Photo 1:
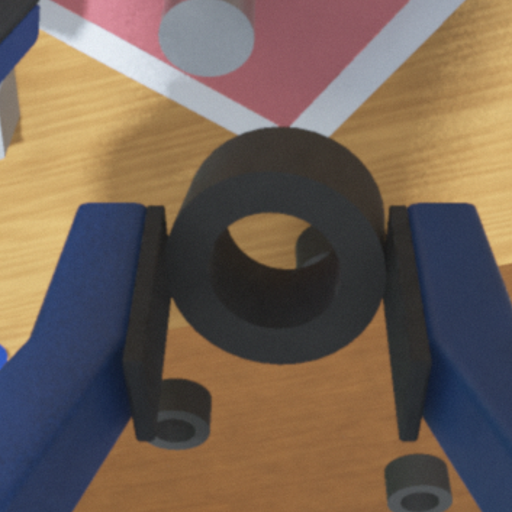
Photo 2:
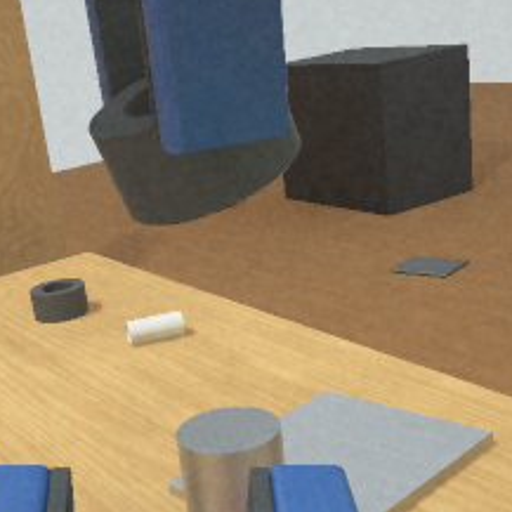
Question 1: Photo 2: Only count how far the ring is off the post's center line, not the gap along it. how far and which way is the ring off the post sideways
2.8 mm right
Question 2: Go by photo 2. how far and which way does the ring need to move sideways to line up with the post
2.8 mm left
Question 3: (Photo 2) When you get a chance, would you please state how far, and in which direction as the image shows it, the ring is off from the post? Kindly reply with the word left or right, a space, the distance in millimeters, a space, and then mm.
right 2.8 mm
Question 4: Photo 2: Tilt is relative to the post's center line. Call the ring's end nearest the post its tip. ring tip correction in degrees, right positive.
-15
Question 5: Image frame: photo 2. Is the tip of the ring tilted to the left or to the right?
The tip is tilted to the right.
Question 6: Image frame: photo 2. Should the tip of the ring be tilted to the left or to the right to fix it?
The tip should be tilted to the left.
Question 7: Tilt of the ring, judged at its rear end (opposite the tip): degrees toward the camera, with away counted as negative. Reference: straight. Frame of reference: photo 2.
10°
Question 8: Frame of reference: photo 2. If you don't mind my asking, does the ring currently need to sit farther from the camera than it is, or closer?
closer
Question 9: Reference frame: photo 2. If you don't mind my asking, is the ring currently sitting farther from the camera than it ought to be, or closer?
farther
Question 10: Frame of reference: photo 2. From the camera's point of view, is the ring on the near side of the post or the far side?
The far side.
